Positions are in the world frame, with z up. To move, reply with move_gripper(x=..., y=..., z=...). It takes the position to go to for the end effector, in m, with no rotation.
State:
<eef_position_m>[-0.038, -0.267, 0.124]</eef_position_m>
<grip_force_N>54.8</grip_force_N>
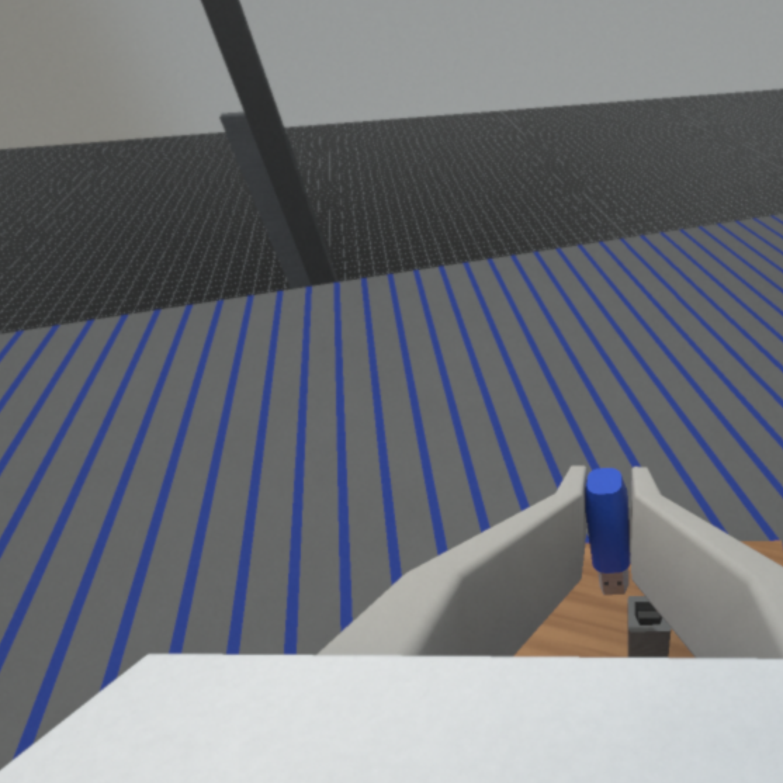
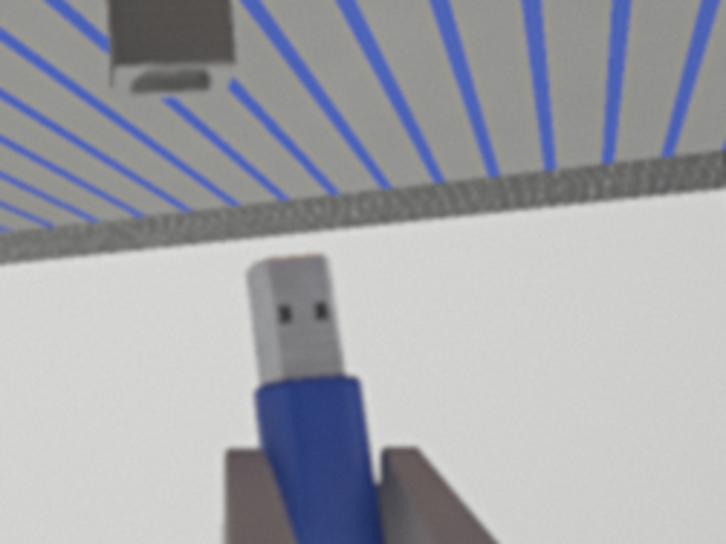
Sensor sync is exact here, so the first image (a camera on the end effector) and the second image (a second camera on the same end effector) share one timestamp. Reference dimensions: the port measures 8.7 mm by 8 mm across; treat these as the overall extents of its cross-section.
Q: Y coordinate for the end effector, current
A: -0.267 m
